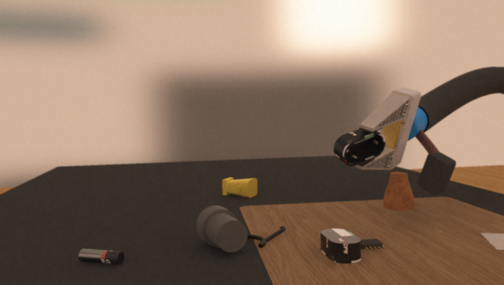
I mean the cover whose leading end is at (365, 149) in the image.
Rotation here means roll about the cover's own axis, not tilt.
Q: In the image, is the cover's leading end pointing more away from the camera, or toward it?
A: Toward
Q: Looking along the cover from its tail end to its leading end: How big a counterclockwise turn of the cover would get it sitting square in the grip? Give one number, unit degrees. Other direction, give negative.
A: 19.7
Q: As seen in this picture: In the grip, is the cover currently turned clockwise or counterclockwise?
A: Counterclockwise
